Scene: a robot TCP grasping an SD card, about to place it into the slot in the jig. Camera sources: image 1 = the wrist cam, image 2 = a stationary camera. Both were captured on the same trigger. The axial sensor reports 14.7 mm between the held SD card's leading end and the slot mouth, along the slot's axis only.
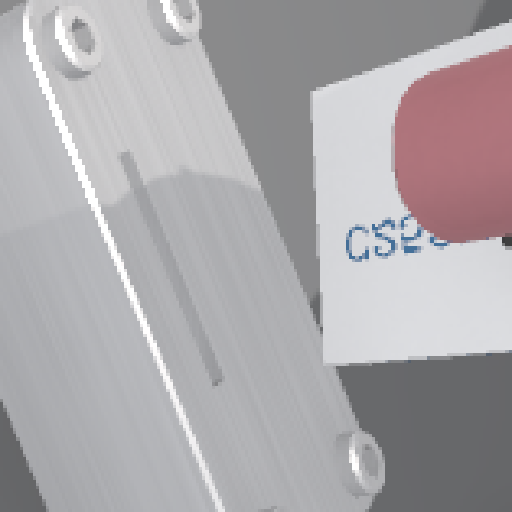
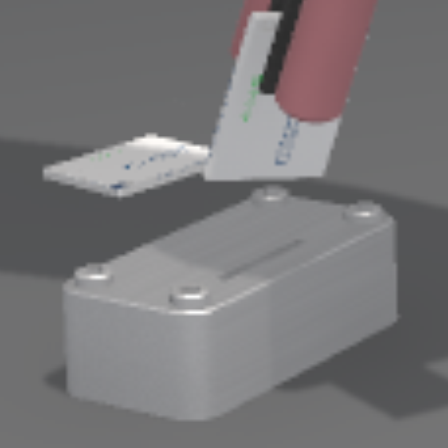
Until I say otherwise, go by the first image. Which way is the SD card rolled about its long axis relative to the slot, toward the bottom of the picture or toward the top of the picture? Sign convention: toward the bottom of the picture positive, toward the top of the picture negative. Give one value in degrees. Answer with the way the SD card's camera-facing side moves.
-22
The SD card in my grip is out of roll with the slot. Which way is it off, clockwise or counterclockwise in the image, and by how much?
Clockwise, by 22°.
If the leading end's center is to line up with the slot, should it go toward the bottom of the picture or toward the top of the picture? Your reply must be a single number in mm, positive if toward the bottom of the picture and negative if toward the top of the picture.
-0.7
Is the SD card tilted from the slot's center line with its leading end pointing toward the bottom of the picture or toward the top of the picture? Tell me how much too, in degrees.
up, 4°
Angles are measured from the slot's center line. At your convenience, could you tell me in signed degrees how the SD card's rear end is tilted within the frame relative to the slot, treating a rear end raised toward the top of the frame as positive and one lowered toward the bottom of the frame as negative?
-4°
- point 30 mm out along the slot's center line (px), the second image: [254, 91]
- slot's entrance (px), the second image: [261, 260]
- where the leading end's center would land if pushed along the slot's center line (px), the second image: [266, 259]
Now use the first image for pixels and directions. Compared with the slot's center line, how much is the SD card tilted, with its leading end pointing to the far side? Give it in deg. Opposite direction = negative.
21
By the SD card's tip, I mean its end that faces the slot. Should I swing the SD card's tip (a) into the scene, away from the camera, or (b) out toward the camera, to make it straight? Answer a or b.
b
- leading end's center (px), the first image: [325, 228]
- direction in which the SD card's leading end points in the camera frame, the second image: [-0.27, 0.93, 0.24]
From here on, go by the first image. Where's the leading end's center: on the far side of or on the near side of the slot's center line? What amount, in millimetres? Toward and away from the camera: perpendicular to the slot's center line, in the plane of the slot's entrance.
near side, 0.6 mm
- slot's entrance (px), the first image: [171, 268]
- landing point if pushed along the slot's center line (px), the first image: [171, 276]
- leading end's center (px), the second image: [262, 176]
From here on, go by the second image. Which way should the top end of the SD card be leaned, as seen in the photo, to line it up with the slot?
Left
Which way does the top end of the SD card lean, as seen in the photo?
Right
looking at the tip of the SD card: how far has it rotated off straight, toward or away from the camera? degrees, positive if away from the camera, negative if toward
+12°
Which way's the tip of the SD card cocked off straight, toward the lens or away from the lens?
Away
